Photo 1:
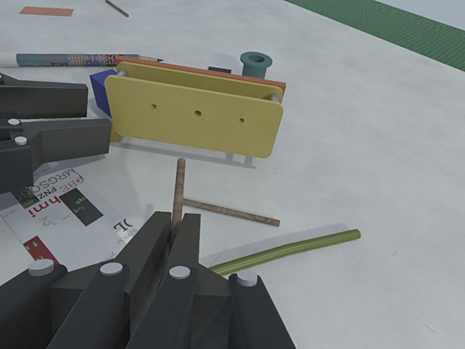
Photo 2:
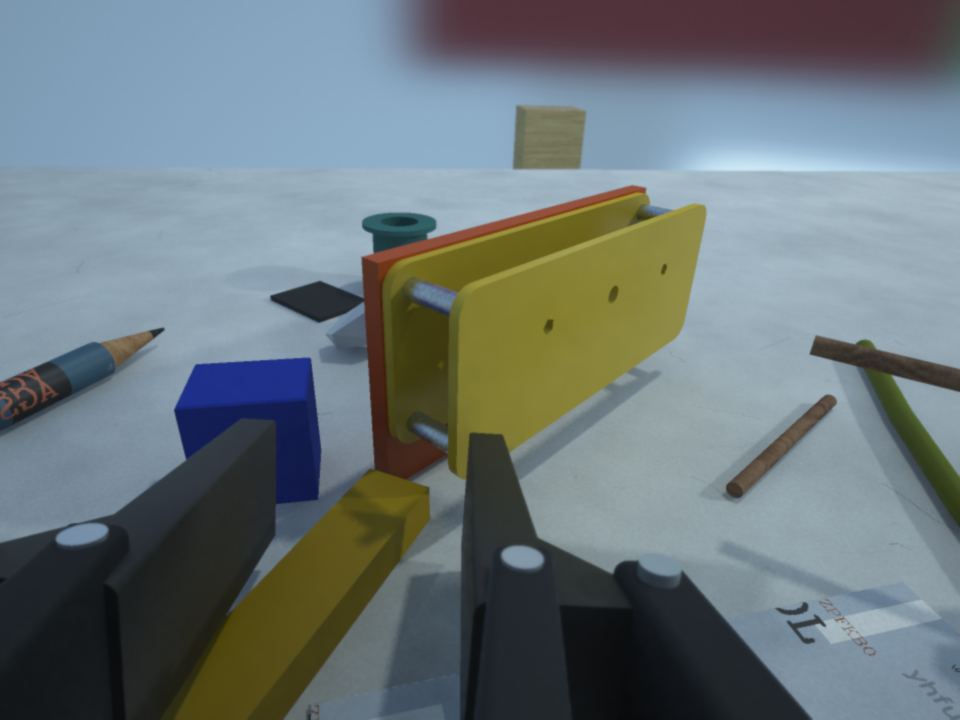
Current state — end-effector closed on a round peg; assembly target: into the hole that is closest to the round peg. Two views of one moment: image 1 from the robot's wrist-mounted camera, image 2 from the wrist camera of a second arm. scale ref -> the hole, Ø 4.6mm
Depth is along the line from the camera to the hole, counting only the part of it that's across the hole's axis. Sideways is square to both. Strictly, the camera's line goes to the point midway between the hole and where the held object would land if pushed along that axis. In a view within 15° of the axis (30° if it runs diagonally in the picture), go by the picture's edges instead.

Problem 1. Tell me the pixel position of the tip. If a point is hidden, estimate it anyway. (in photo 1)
(181, 160)
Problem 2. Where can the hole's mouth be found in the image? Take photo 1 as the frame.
(197, 113)
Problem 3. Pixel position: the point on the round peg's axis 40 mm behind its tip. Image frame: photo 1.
(175, 229)
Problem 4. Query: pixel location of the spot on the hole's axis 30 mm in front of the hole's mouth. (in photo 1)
(187, 144)
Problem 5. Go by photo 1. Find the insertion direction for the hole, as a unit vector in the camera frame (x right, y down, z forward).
[0.11, -0.72, 0.69]
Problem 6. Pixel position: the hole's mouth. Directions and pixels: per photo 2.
(613, 294)
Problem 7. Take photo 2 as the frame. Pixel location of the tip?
(812, 344)
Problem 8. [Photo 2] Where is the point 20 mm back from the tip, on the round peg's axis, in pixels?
(931, 373)
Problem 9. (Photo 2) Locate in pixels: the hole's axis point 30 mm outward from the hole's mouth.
(734, 331)
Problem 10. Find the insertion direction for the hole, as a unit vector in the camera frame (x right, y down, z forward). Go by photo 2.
[-0.75, -0.33, 0.58]
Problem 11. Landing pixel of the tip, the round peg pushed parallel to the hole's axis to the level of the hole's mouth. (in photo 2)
(615, 286)
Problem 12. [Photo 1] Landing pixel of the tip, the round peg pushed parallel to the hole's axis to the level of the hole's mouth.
(198, 110)
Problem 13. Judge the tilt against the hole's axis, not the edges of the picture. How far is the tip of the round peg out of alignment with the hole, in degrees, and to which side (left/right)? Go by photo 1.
9.4 degrees, left
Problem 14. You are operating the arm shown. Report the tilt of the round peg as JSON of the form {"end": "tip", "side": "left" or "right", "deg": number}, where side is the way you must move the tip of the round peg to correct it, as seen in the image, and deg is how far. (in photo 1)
{"end": "tip", "side": "right", "deg": 9.4}
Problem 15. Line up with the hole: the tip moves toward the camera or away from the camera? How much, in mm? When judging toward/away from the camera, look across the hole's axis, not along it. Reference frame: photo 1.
away, 2 mm
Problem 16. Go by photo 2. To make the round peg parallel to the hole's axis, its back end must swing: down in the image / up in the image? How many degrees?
down, 3.2°
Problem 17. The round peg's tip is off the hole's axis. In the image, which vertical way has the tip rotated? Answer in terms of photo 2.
Down
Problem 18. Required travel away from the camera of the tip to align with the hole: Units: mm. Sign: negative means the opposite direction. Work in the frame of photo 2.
1
